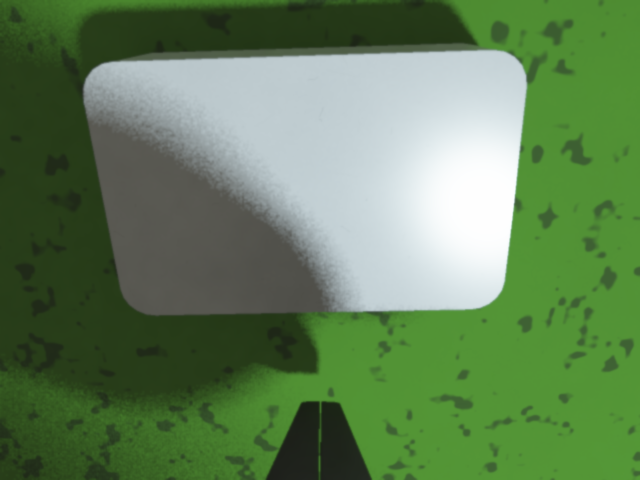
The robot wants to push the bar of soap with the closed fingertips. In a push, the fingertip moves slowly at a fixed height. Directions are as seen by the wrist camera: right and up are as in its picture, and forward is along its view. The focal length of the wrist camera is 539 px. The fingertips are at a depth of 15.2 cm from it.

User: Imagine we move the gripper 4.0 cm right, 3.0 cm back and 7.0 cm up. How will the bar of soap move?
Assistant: It slides, and turns counterclockwise by about 35° (seen from above).

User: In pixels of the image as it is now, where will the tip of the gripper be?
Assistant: (498, 143)

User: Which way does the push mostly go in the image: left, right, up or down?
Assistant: up

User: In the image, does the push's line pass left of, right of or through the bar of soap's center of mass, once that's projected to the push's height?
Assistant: Right of it
